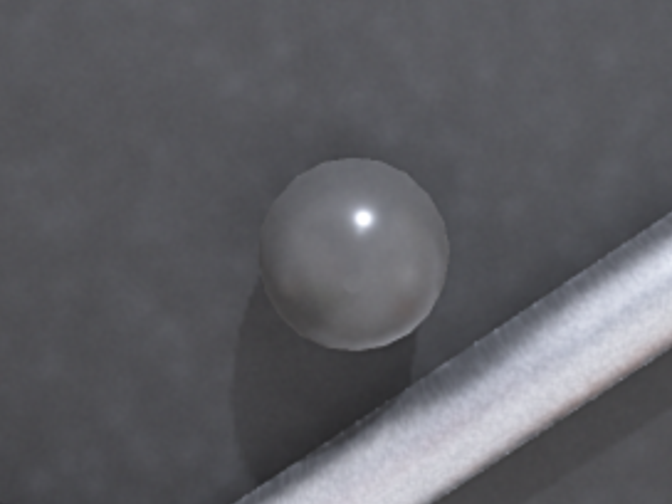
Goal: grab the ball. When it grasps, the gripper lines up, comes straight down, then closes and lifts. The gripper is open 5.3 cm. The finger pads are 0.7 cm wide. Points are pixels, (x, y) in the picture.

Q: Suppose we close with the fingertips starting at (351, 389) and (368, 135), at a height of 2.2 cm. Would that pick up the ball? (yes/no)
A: yes
